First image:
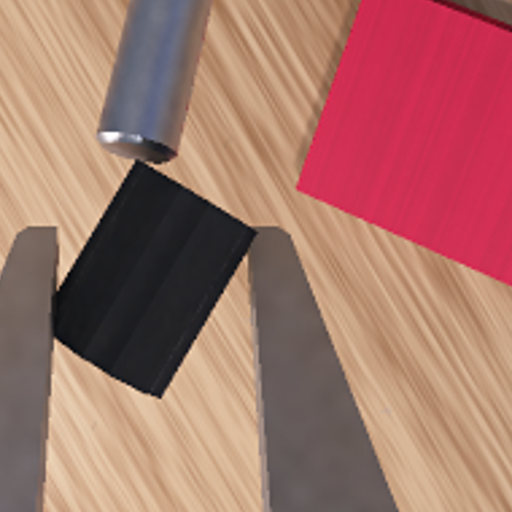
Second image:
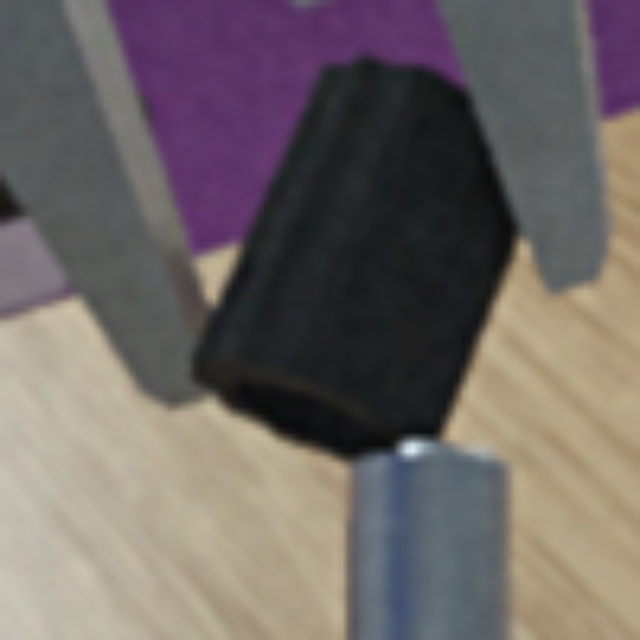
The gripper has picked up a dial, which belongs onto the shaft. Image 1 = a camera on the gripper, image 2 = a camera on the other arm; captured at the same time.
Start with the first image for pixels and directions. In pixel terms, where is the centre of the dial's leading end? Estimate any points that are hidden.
[197, 195]

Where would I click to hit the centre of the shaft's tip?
[134, 152]

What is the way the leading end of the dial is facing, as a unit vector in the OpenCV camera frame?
[0.52, -0.85, 0.11]

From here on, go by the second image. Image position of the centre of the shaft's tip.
[430, 456]

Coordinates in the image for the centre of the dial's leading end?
[308, 417]

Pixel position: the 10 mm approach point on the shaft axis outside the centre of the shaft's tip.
[431, 275]

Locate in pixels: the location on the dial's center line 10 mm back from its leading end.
[376, 257]

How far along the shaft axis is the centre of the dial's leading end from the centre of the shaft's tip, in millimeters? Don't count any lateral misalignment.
2.7 mm

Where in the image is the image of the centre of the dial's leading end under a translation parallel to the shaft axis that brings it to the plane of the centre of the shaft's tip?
[307, 466]

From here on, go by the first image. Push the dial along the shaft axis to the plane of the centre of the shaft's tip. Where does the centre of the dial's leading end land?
[202, 169]

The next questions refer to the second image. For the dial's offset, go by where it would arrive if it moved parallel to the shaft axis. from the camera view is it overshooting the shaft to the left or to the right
to the left

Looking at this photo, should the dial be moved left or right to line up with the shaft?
It should be moved right.

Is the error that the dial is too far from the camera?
Yes

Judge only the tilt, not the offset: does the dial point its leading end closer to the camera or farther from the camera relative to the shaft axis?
Closer

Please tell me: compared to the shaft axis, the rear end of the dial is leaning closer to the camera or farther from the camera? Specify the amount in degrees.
4 deg farther

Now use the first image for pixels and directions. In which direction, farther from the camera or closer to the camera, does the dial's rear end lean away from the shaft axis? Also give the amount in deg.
11 deg farther

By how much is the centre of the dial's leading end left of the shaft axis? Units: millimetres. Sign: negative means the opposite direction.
-7.1

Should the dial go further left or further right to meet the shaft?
left
